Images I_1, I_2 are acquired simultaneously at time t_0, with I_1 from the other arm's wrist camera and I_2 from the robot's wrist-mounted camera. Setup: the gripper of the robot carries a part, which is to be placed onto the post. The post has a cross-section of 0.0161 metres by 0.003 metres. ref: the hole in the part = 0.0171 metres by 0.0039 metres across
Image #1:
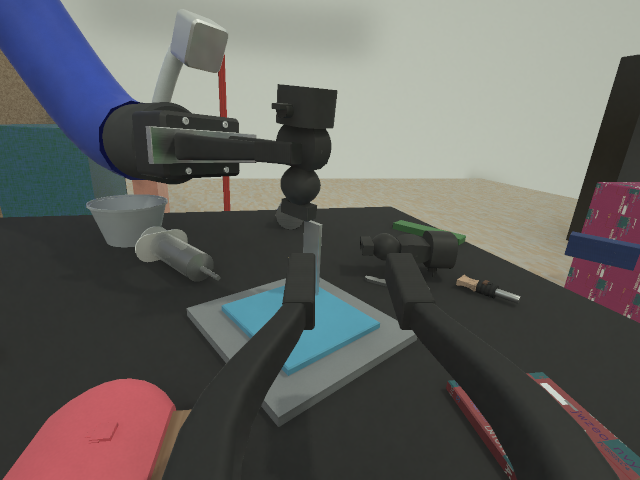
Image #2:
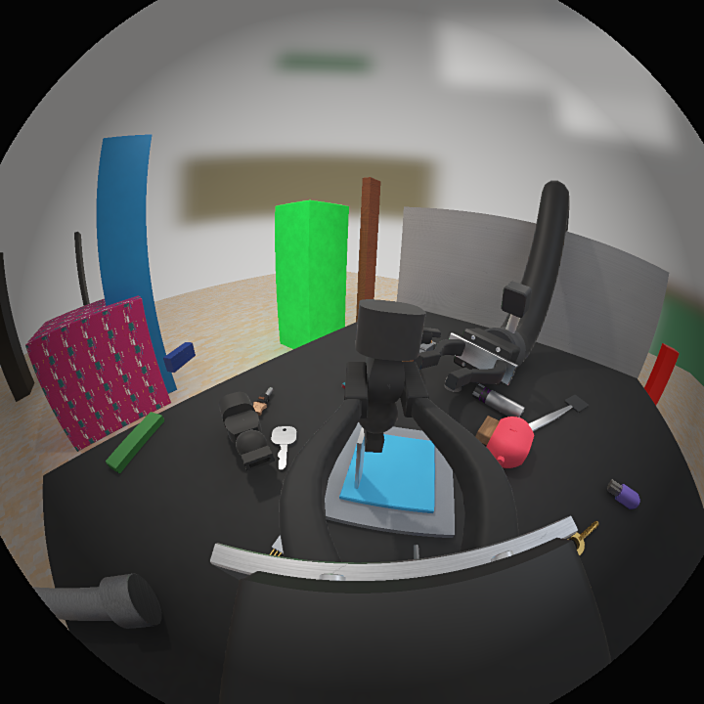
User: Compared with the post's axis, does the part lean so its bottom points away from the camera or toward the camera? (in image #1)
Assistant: Away
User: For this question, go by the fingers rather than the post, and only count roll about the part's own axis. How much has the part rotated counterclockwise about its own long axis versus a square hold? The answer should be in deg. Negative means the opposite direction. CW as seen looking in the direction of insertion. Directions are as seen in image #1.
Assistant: 0.2
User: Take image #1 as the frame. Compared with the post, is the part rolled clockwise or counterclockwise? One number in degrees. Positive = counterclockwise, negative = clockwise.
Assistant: 12.5
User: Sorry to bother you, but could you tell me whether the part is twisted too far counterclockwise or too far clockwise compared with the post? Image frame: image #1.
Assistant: Counterclockwise
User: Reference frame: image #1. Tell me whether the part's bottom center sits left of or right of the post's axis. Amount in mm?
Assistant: Left, 10 mm
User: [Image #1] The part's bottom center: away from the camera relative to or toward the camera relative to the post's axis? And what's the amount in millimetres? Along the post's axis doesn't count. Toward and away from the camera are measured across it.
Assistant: Away, 1 mm
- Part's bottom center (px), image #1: [298, 215]
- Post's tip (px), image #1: [313, 222]
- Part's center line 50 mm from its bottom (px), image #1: [304, 135]
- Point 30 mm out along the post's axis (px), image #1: [315, 175]
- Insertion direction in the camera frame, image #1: [-0.05, 0.95, 0.32]
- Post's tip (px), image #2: [362, 434]
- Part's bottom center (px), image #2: [372, 439]
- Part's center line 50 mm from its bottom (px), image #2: [384, 359]
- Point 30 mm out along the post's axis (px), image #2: [365, 394]
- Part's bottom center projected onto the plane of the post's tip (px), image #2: [371, 443]
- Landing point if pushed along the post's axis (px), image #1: [298, 221]
